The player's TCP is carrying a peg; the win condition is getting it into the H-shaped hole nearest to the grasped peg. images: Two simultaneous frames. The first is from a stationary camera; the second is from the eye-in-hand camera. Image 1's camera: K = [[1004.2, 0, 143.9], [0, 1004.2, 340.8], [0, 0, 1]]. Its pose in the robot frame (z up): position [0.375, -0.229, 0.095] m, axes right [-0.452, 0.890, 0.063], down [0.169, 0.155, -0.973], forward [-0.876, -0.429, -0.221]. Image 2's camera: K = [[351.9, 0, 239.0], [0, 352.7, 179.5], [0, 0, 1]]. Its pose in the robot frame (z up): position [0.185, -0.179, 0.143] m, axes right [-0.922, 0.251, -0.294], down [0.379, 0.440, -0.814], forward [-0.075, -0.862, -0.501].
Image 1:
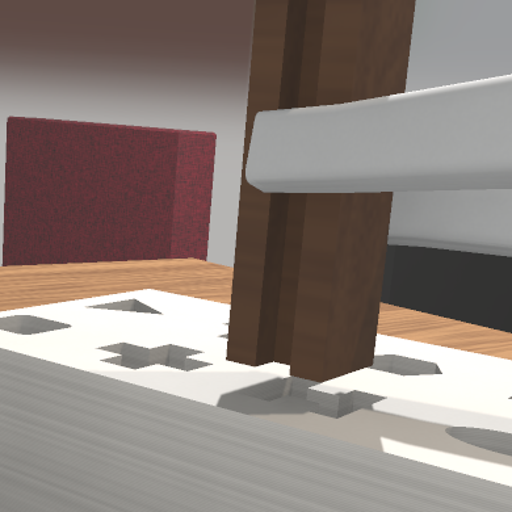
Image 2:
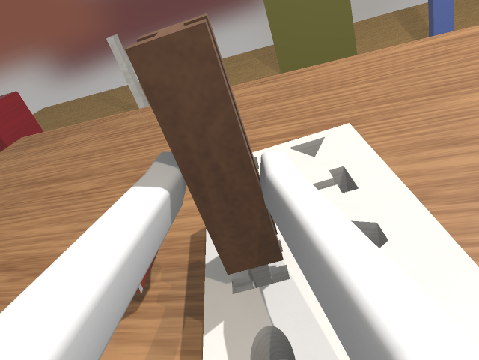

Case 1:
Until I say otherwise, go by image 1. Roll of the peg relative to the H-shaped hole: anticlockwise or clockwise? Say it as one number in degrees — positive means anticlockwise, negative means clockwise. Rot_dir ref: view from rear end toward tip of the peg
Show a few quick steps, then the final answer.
Across its tip, its midline runs from [254, 352] to [348, 373]
Matched to the H-shaped hole, that would run from [254, 352] to [348, 373]
So it's rolled about 0°
=> 0
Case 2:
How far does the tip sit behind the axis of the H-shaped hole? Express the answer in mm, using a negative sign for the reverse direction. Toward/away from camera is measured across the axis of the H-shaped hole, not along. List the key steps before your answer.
Image 1: tip at [300, 362], H-shaped hole at [313, 395]
Image 2: tip at [252, 247], H-shaped hole at [257, 265]
Let g be the gap along the axis, d the offset away from image 1's camera, and s the offset to the right in image 1
s ≈ -3.4 mm
In image 1 it looks 6.4 mm out along the axis: 0.97 g + 0.26 d = 6.4
In image 2 it looks 0.7 mm across the axis (right is positive): 0.95 d + 0.32 s = 0.7
Solving: g = 6.1 mm, d = 1.9 mm
=> 1.9
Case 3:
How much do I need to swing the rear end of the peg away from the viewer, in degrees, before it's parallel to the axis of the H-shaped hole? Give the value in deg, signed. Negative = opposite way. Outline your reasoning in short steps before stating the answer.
If it were straight, the peg would be seen about 77° from end-on
It's seen about 77° from end-on
Its rear end leans 77 - 77 = 0°
=> 0
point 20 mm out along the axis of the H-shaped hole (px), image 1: [323, 299]
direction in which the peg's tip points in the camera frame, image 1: [-0.06, 0.97, 0.22]
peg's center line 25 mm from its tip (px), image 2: [234, 199]
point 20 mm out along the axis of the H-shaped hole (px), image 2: [243, 228]
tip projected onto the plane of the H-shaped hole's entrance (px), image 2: [256, 258]
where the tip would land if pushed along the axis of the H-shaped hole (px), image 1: [297, 391]
